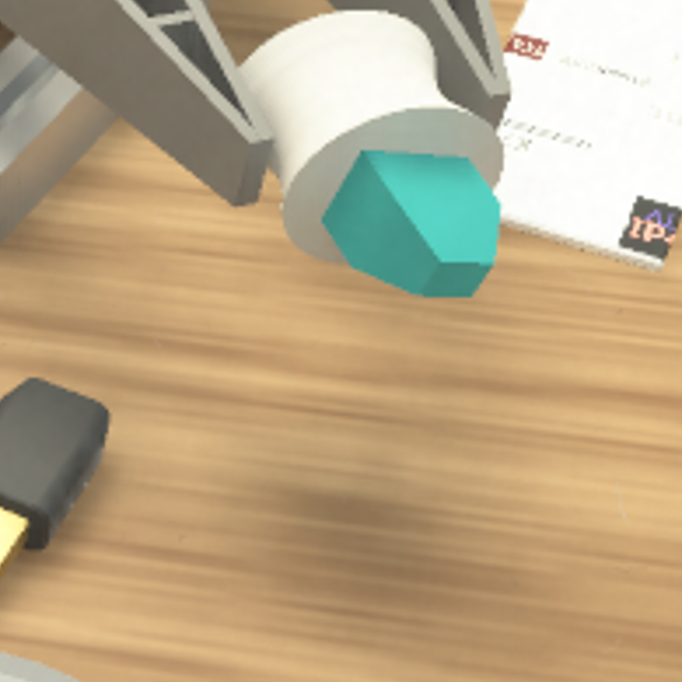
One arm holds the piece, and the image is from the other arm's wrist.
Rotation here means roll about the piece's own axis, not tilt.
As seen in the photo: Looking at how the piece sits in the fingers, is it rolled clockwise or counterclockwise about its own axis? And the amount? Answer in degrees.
Clockwise, 16°
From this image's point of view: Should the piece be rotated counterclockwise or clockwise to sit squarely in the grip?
Counterclockwise
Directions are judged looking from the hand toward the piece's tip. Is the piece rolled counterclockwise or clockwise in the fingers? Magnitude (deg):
Counterclockwise, 16°
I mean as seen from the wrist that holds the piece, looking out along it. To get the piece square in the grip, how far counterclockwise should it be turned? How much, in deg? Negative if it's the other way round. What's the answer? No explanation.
-16
